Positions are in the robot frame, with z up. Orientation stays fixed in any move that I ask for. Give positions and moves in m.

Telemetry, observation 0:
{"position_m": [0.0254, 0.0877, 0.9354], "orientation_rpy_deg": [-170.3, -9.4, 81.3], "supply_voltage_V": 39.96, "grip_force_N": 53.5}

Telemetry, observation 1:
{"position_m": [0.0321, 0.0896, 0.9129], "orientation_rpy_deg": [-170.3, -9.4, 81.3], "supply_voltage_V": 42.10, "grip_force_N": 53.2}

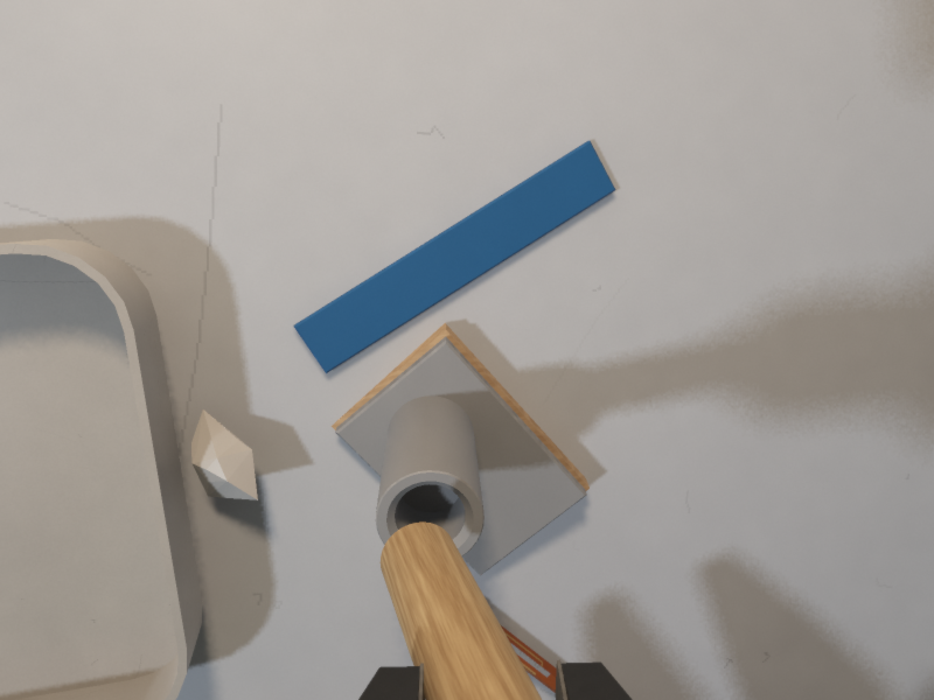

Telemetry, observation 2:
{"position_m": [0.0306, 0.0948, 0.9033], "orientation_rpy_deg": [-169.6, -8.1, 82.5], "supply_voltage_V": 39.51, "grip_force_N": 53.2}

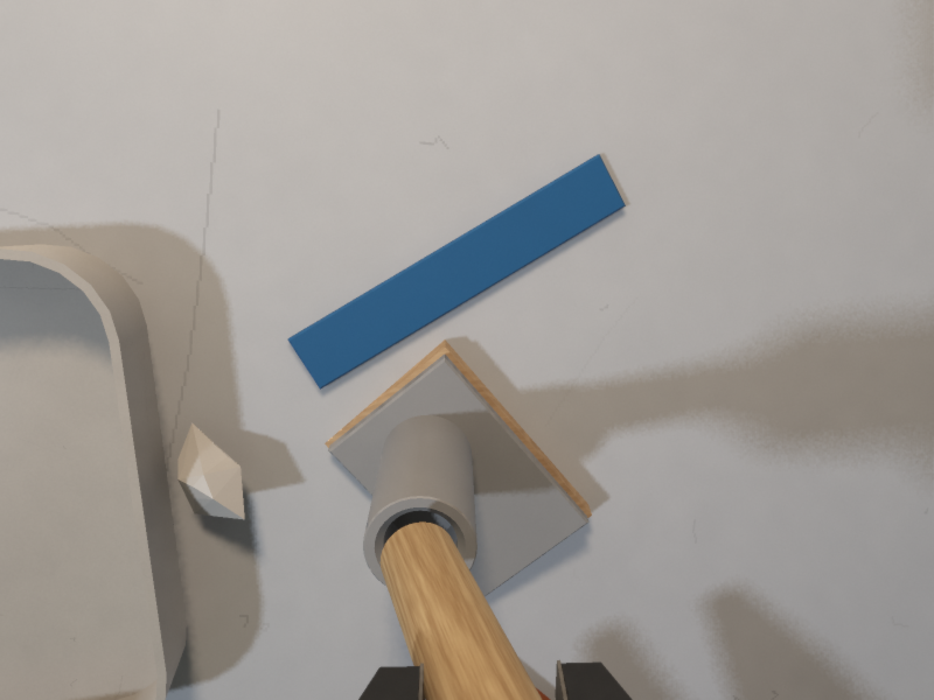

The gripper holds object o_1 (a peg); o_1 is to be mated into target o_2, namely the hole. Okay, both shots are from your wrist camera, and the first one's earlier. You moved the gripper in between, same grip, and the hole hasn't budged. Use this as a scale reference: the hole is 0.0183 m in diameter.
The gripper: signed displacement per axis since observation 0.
[0.0052, 0.0071, -0.0321]
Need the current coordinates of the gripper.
[0.0306, 0.0948, 0.9033]
